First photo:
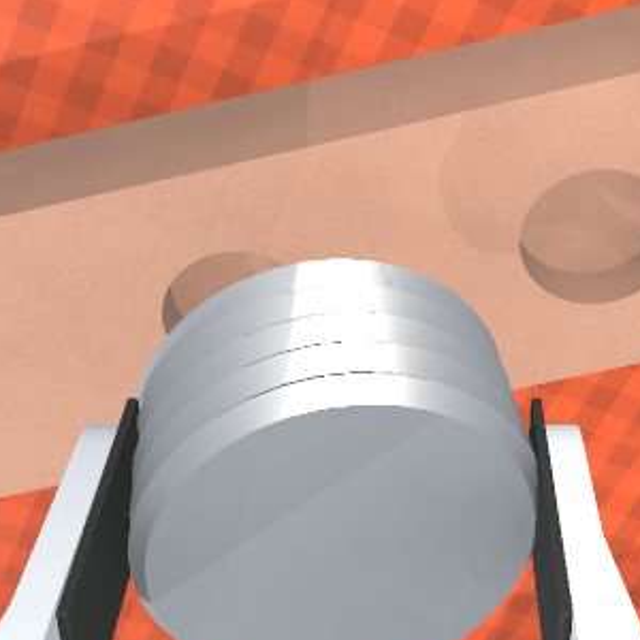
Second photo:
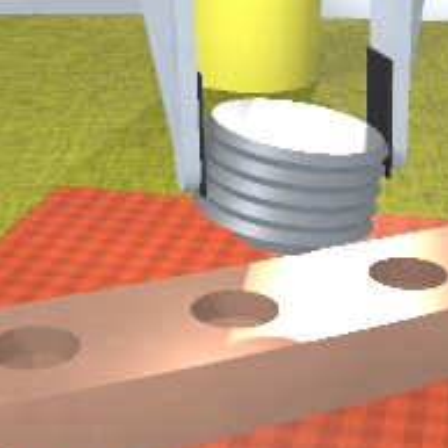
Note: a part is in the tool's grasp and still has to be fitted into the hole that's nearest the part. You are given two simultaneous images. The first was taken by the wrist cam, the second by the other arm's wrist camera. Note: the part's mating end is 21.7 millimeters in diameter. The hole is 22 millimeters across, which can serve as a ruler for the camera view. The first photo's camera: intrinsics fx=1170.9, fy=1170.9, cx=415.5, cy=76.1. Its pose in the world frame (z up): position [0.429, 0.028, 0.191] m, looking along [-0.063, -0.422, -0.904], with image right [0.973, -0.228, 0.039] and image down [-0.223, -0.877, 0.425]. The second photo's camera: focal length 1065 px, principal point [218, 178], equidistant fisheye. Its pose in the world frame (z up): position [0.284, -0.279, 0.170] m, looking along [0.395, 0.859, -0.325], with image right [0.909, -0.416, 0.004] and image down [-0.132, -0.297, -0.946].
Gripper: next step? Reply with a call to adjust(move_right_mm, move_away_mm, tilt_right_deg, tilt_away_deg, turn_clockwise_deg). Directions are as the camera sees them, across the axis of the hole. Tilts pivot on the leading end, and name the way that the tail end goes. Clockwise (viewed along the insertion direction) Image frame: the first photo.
adjust(-10.9, 5.4, -8, -1, 0)
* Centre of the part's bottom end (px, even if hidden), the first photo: [317, 368]
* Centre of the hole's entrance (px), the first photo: [240, 316]
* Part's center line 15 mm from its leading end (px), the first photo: [330, 455]
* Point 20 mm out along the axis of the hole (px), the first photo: [225, 414]
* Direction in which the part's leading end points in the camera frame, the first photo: [-0.17, -0.45, 0.88]
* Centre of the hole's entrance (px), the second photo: [235, 308]
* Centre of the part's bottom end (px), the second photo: [278, 237]
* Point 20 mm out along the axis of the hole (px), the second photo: [236, 233]
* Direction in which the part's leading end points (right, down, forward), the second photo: [-0.14, 0.93, 0.33]
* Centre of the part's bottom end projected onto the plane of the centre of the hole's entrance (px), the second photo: [276, 298]
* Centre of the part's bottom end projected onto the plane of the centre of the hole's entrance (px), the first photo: [322, 292]
